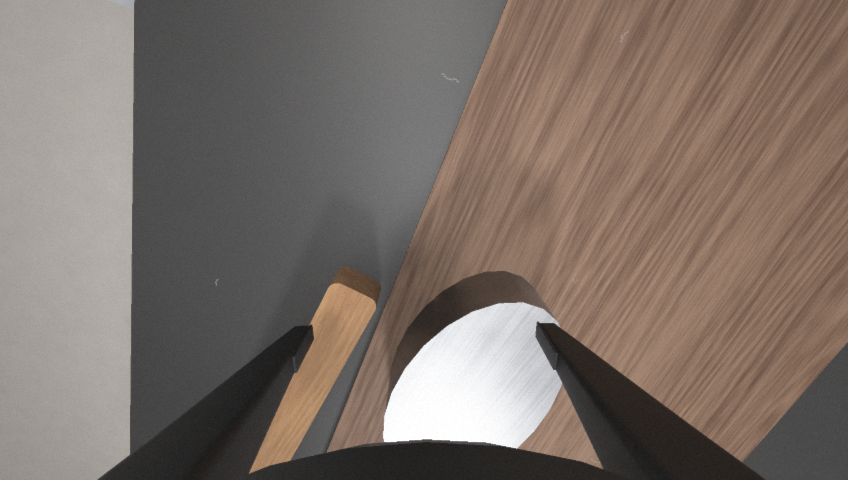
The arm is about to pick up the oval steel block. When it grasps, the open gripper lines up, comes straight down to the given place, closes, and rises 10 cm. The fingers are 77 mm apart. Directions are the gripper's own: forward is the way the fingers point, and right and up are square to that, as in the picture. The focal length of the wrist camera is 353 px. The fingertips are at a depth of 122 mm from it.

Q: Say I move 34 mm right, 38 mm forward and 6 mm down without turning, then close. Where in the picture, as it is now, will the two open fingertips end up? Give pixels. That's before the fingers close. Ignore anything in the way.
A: (413, 296) and (583, 294)

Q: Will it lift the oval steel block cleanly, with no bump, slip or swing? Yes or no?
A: No

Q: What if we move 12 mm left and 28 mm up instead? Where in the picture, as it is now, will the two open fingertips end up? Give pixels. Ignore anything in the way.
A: (268, 257) and (507, 254)

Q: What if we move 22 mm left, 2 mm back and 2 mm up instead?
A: (244, 330) and (472, 328)
